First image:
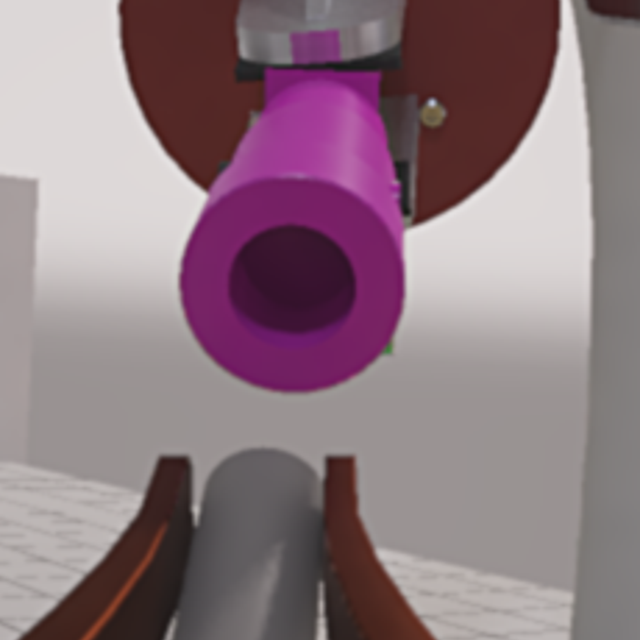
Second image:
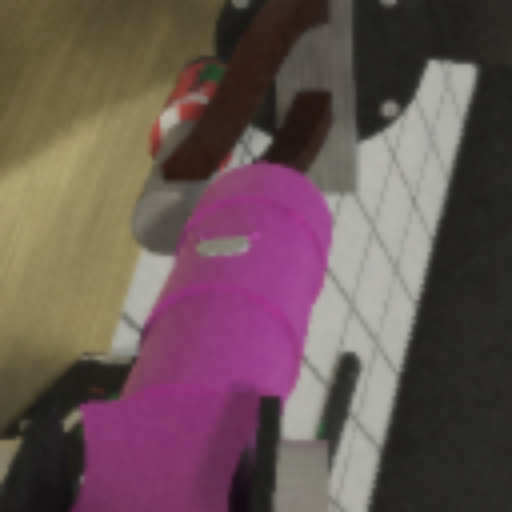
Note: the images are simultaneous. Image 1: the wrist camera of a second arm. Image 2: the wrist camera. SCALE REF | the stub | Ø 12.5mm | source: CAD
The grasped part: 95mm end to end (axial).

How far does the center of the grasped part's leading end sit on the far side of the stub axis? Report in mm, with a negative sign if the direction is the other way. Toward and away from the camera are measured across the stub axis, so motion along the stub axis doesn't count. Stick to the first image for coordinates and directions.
-17.9

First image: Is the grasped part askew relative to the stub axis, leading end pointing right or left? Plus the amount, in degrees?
Left, 1°

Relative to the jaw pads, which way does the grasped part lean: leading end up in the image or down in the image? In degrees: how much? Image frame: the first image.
Up, 4°

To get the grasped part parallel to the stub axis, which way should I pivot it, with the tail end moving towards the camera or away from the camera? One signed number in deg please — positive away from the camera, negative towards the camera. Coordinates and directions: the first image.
-6
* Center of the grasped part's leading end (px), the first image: (291, 287)
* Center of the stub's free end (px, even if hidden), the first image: (265, 497)
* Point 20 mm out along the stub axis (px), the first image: (279, 406)
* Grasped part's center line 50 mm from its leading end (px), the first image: (314, 175)
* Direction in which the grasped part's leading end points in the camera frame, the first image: [-0.03, 0.40, -0.92]
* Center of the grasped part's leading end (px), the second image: (263, 227)
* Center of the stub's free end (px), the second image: (164, 225)
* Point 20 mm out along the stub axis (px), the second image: (150, 270)
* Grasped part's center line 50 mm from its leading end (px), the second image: (212, 376)
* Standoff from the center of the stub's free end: 11.3 mm
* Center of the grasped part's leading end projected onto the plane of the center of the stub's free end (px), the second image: (264, 205)
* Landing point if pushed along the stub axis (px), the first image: (284, 333)

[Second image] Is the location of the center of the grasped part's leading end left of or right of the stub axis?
Right

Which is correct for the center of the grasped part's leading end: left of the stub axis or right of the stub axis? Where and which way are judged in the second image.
Right
